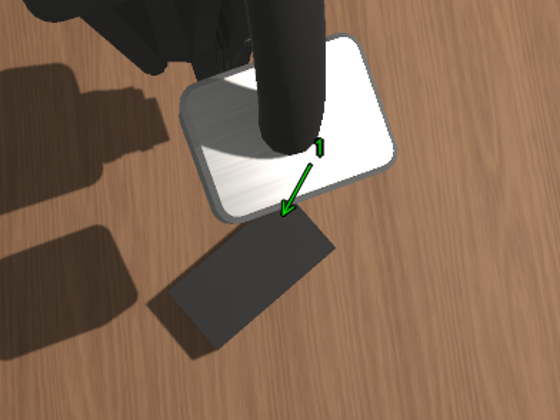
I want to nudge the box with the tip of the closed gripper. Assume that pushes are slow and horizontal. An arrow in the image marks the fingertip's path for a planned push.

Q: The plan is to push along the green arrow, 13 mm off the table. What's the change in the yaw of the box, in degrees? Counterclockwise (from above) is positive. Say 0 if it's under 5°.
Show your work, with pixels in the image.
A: The push goes from [310, 164] to [283, 214].
In the image, it goes mostly down.
The center of mass is at [251, 272].
The push's line passes through the center of mass.
Pushing down, through the center of mass, slides it with almost no turn.
Answer: 0
